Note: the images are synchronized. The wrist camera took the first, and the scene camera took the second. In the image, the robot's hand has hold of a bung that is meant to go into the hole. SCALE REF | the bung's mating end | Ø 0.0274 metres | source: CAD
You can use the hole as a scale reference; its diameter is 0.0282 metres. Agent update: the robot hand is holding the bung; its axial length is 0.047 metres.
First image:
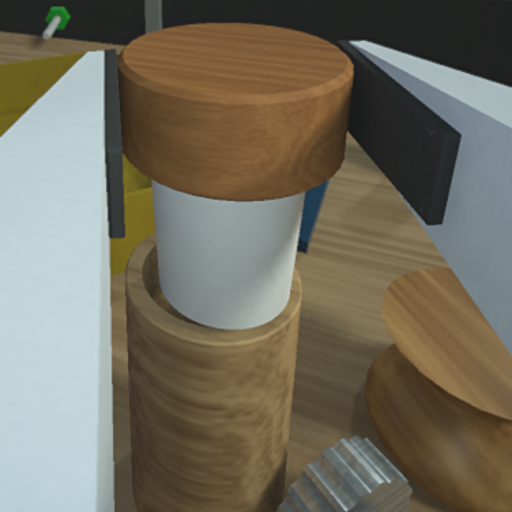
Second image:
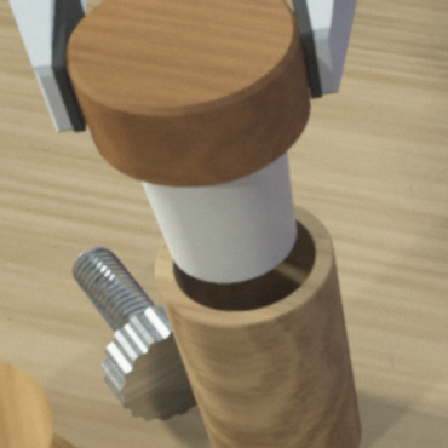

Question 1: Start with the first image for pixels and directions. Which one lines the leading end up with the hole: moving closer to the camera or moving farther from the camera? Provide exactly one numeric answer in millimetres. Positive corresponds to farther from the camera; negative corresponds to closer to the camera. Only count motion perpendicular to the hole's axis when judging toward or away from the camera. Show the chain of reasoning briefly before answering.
The first image: leading end at (223, 278), hole at (211, 273)
The second image: leading end at (233, 235), hole at (244, 258)
Let g be the gap along the axis, d the offset away from the first image's camera, and s the offset to the right in the first image
s ≈ 2.4 mm
In the first image it looks -0.8 mm out along the axis: 0.76 g + 0.65 d - 0.01 s = -0.8
In the second image it looks 4.7 mm out along the axis: 0.71 g - 0.68 d + 0.21 s = 4.7
Solving: g = 2.2 mm, d = -3.8 mm
Final answer: 3.8

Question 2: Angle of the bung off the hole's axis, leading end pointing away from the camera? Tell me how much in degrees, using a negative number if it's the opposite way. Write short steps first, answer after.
If it were straight, the bung would be seen about 49° from end-on
It's seen about 49° from end-on
Its upper end leans 49 - 49 = 0°
Final answer: 0
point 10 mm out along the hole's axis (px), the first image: (212, 231)
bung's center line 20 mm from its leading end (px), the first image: (226, 189)
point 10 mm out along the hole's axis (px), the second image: (235, 221)
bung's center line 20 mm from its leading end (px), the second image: (213, 158)
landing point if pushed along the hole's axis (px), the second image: (235, 244)
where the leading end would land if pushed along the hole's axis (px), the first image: (222, 288)
